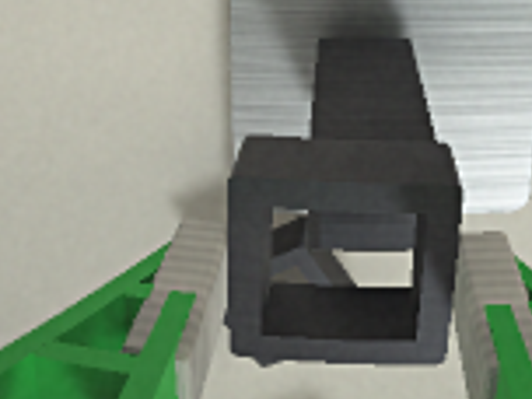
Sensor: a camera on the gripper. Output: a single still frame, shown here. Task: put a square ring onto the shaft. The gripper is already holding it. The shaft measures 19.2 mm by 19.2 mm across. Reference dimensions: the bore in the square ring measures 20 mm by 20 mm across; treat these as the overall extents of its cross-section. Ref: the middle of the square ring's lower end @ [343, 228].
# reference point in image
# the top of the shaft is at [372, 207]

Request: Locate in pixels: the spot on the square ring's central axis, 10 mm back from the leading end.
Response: [342, 264]
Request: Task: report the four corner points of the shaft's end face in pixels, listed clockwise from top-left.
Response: [321, 163], [425, 164], [420, 247], [320, 247]
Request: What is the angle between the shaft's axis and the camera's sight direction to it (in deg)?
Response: 31
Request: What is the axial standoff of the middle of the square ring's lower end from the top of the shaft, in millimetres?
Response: 8.1
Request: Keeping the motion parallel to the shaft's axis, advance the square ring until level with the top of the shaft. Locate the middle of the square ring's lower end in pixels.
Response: [343, 200]
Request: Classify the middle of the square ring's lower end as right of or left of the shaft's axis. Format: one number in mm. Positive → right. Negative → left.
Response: -4.2
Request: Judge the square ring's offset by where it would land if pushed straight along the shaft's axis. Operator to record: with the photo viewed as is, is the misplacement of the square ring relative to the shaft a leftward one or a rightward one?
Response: Leftward
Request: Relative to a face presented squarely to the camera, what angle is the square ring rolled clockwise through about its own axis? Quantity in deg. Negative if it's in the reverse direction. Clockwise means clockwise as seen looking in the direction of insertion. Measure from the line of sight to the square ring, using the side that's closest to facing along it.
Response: 0
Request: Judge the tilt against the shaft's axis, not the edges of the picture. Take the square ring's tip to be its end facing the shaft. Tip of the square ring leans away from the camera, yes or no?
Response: Yes
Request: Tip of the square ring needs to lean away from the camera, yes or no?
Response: No
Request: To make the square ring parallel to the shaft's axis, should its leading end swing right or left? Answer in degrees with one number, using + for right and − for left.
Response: -1
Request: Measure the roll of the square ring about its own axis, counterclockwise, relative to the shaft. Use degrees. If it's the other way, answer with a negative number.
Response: -1
